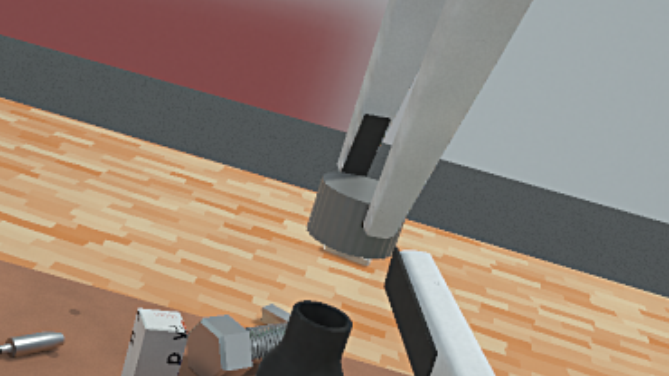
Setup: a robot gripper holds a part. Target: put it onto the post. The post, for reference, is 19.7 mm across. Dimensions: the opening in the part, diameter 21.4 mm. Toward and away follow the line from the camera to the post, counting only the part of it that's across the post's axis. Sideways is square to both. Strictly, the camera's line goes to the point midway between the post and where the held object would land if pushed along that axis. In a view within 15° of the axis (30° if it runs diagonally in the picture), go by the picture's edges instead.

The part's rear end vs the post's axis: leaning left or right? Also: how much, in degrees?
0°
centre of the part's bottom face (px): (349, 239)
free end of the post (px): (323, 314)
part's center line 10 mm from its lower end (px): (359, 210)
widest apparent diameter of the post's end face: 63 px
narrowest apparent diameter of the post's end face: 25 px
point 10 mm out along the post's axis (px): (332, 287)
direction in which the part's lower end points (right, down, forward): [-0.20, 0.90, 0.38]
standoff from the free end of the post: 27.2 mm
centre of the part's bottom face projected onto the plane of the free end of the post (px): (323, 315)
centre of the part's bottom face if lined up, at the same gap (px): (348, 239)
